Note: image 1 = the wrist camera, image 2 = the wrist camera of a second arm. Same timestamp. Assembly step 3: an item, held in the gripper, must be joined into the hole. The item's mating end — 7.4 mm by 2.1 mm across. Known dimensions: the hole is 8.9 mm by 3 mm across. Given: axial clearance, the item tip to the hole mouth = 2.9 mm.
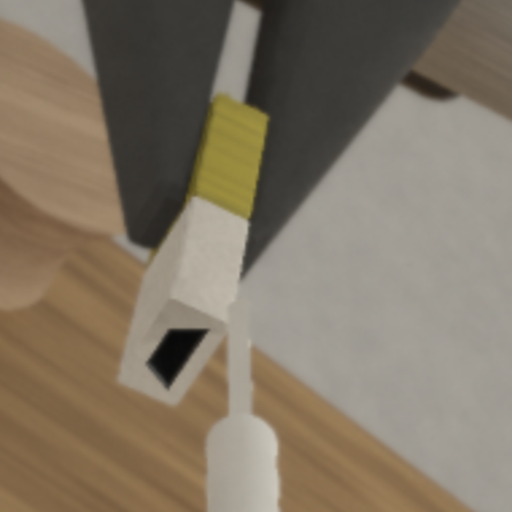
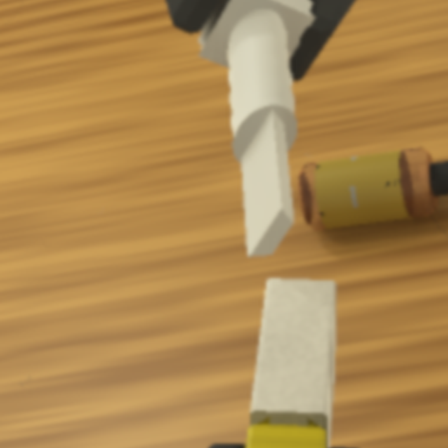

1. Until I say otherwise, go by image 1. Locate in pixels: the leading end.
(238, 321)
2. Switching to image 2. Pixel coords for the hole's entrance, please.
(301, 327)
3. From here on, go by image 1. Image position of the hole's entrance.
(172, 353)
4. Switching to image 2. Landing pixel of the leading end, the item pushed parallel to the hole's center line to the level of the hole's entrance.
(271, 255)
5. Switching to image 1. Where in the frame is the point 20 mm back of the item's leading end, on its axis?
(242, 477)
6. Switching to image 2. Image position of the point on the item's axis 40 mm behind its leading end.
(255, 22)
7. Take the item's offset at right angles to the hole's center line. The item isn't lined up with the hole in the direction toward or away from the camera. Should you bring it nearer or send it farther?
Farther
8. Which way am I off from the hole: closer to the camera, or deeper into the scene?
Closer to the camera.
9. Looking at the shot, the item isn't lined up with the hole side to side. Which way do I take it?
Right
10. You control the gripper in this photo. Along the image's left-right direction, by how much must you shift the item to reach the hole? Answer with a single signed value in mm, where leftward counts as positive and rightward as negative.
-4 mm
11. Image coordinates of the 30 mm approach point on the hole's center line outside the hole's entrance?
(318, 152)
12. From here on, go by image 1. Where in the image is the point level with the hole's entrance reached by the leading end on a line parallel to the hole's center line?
(241, 302)
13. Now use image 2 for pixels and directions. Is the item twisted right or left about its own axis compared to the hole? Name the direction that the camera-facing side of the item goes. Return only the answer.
Right
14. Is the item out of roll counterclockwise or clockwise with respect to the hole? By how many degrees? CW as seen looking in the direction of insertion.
Counterclockwise, 28 deg
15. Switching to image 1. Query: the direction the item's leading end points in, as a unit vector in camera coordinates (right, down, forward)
[-0.07, -0.67, 0.74]
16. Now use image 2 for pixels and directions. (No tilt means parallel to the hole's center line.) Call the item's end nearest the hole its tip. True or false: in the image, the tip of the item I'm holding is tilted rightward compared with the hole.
True
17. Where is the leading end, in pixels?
(273, 235)
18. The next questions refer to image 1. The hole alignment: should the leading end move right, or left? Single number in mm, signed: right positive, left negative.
-6
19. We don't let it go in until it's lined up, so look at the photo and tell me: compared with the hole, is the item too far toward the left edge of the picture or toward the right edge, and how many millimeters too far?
Toward the right edge, 6 mm
